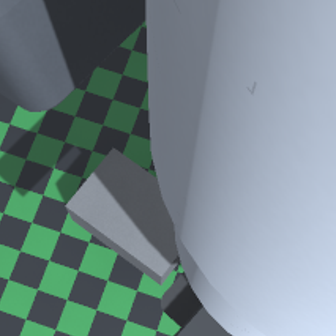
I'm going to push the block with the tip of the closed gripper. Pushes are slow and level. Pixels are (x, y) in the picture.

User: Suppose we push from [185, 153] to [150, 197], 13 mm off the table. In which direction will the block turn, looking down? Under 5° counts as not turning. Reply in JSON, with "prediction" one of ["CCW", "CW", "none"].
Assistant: {"prediction": "none"}
